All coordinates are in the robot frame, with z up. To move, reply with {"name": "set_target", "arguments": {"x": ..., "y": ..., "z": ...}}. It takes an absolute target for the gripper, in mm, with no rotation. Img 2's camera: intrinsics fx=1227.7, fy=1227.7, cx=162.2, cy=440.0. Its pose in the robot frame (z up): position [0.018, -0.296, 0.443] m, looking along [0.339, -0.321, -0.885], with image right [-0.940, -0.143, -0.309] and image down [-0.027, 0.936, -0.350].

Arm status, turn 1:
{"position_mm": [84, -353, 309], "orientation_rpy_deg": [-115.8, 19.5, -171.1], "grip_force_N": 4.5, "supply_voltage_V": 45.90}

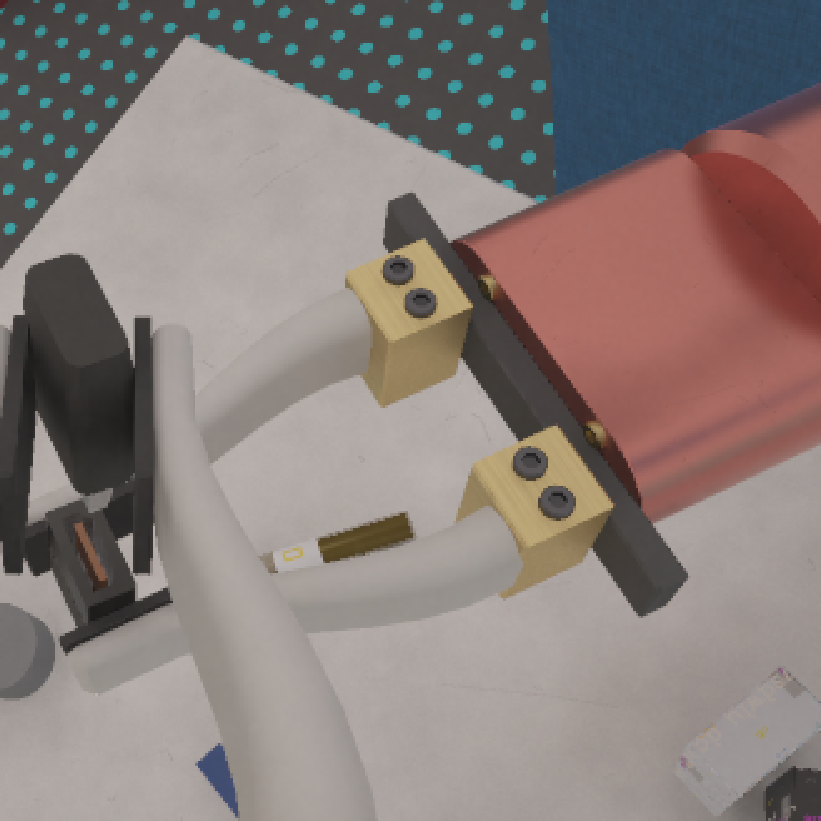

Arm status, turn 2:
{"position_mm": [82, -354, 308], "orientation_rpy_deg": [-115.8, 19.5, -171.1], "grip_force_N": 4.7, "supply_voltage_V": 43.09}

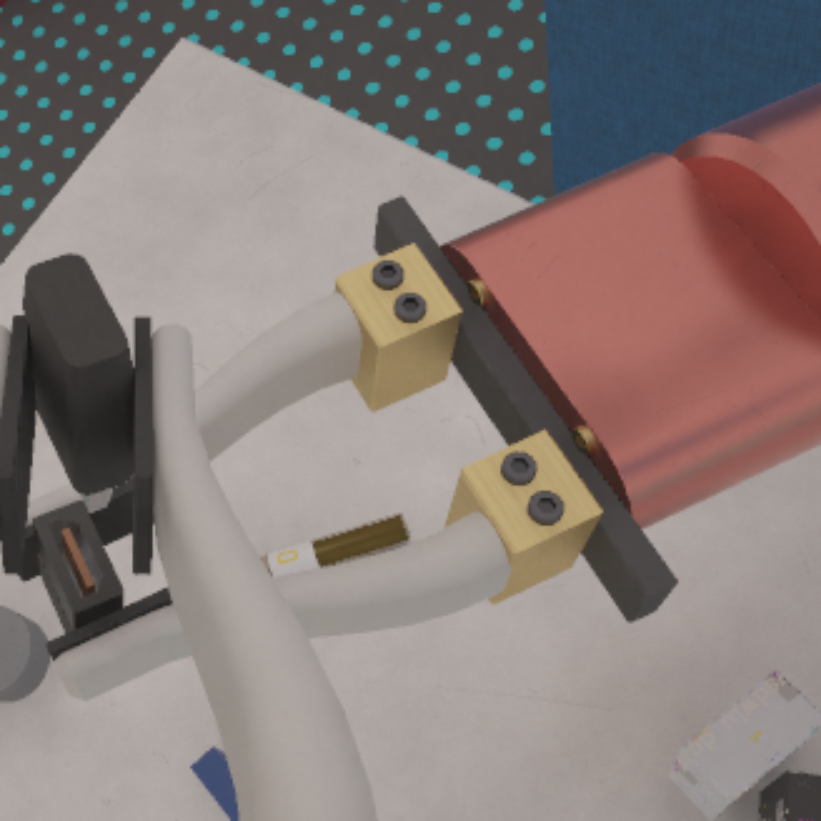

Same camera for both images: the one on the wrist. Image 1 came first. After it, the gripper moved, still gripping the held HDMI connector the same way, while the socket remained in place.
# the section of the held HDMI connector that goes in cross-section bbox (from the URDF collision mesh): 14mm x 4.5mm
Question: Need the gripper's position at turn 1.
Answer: [84, -353, 309]

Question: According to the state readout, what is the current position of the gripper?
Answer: [82, -354, 308]
